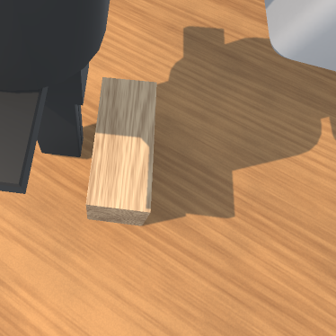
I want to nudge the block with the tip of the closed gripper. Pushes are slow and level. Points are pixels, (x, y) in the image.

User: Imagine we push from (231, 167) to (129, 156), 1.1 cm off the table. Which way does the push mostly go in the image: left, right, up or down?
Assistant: left

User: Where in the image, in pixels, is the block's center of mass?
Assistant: (121, 151)

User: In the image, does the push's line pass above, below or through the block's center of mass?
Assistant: Through it

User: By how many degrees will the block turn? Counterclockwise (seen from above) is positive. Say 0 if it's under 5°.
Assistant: 0
